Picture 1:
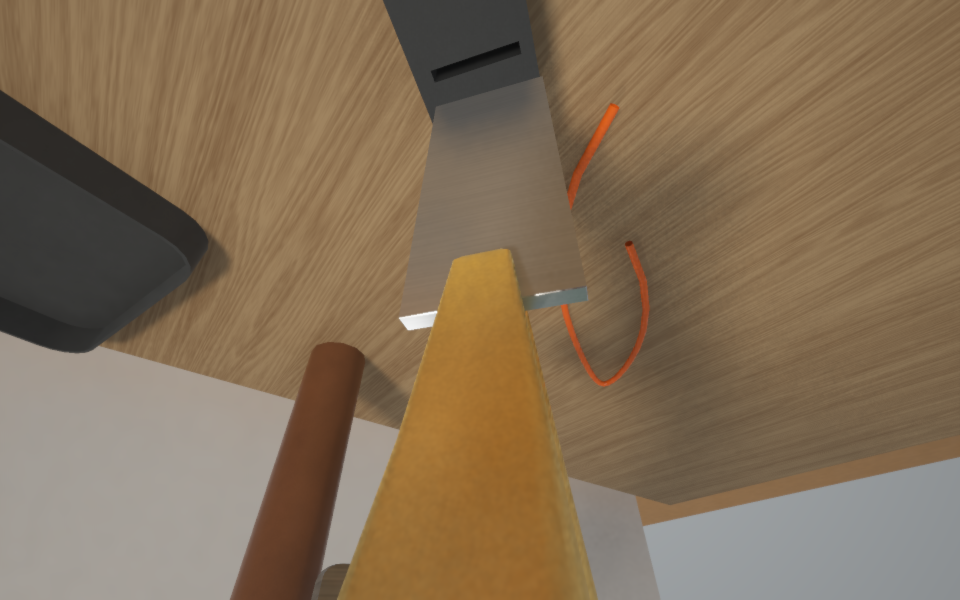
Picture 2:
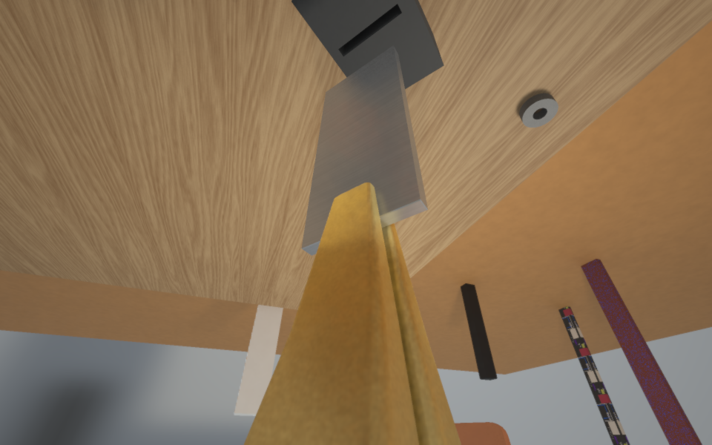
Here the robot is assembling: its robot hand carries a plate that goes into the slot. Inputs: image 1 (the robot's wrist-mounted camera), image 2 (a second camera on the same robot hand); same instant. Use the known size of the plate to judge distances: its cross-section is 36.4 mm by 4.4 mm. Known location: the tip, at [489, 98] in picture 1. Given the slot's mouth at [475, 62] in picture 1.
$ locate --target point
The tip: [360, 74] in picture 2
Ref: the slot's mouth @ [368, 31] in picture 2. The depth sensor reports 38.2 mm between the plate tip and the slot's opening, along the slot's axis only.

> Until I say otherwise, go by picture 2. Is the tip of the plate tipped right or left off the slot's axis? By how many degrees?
0°
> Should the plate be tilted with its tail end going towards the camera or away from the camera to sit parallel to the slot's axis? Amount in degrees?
away, 2°
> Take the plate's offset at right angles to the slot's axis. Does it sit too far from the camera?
Yes.
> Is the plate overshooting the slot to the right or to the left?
left
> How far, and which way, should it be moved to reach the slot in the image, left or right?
4.2 mm right
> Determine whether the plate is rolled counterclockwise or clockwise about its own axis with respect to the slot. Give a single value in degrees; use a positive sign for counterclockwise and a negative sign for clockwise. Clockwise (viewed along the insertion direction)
-1
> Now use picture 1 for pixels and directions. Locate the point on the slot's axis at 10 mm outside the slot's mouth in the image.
[475, 71]
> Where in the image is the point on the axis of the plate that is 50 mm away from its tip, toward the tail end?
[490, 187]
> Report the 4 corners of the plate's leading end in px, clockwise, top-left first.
[435, 106], [542, 75], [544, 89], [440, 118]
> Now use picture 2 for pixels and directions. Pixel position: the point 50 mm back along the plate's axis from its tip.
[359, 140]
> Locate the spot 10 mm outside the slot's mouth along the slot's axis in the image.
[368, 40]
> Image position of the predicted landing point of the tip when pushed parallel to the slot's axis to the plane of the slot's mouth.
[360, 38]
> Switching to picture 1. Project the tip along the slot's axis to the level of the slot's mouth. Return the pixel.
[487, 58]
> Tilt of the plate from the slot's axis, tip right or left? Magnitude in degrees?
right, 1°
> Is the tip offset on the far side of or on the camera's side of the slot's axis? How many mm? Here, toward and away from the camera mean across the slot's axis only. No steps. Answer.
camera's side, 1.5 mm
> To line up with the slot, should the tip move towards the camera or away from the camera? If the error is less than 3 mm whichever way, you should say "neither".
neither
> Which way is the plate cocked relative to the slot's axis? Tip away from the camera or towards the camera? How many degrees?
towards, 2°
